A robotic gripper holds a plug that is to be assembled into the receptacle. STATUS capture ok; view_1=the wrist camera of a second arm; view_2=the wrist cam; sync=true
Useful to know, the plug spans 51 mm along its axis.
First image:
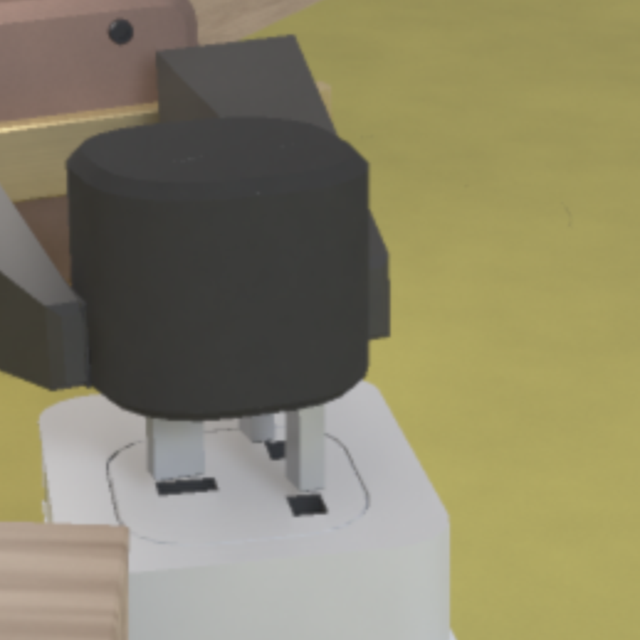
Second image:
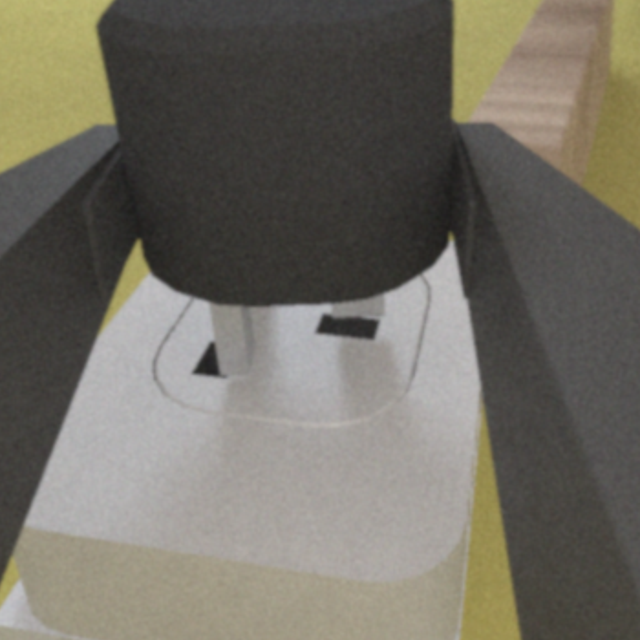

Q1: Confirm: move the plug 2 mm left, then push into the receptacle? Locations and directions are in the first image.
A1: No. That move goes the wrong way. Twist the plug 11° clockwise, as seen from its back end. Move the plug 2 mm right. Then guide it straight in.
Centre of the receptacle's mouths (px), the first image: (234, 482)
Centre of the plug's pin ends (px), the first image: (222, 468)
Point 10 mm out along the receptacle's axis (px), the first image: (231, 422)
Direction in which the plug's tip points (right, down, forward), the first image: [0.03, 0.94, 0.33]
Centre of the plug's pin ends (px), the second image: (310, 312)
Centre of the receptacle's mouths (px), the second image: (301, 321)
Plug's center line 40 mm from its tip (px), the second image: (288, 65)
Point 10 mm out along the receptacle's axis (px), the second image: (298, 267)
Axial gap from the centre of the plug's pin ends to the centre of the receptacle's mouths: 2 mm
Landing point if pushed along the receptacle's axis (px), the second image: (311, 324)
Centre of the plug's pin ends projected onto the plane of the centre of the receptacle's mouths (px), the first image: (223, 481)
